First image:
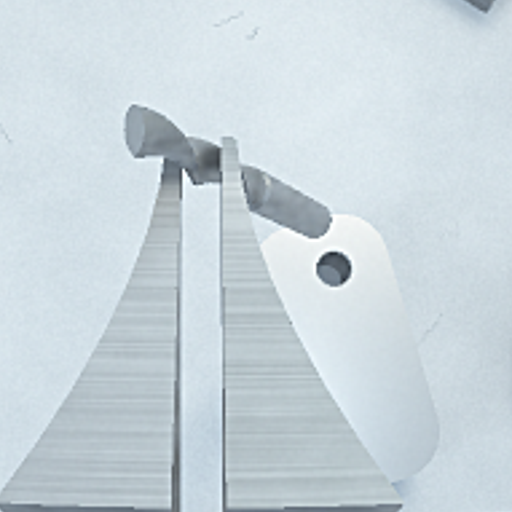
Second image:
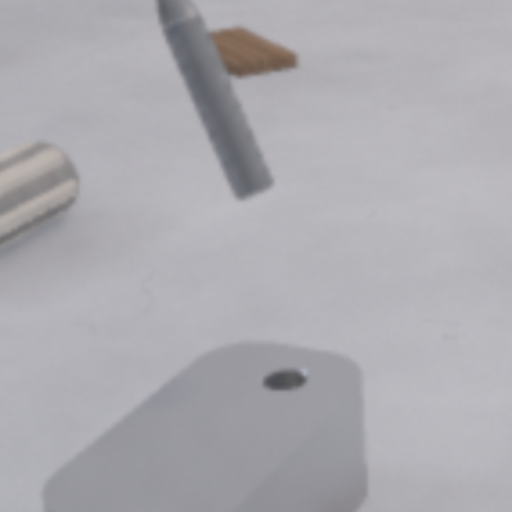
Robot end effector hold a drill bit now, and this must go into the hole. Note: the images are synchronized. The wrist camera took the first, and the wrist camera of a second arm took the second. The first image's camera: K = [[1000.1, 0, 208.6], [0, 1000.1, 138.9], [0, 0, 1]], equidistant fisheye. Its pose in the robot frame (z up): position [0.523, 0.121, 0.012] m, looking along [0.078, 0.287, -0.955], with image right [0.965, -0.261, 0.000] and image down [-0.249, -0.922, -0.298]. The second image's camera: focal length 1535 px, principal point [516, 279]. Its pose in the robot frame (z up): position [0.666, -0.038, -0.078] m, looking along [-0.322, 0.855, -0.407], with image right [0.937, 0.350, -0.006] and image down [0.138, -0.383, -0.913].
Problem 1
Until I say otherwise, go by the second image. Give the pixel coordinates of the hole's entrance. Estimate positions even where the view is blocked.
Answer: [284, 379]

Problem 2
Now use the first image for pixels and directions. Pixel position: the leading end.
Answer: [316, 221]

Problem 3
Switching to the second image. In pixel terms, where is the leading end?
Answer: [256, 194]

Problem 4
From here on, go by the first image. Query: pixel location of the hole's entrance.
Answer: [334, 268]

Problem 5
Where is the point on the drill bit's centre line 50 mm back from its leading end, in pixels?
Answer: [185, 155]

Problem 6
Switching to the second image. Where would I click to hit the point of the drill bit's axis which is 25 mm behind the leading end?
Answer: [190, 41]

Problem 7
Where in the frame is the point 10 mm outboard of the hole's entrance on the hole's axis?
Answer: [280, 321]

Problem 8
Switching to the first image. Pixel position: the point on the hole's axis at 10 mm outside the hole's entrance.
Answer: [340, 259]

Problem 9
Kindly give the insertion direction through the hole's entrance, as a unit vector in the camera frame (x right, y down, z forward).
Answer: [0.00, 0.30, 0.95]

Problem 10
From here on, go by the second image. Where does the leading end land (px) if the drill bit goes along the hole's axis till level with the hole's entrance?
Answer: [269, 359]

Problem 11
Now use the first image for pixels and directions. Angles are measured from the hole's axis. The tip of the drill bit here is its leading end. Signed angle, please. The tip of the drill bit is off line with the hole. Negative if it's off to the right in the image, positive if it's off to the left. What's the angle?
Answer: -26°

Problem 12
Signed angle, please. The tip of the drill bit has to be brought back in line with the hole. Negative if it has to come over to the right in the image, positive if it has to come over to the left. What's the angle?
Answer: 26°

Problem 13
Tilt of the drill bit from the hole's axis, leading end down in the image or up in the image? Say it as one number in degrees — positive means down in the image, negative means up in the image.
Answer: -1

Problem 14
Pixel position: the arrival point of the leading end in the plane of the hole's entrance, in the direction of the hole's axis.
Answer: [301, 251]

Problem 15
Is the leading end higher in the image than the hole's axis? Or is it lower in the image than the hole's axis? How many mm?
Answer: higher, 3.6 mm
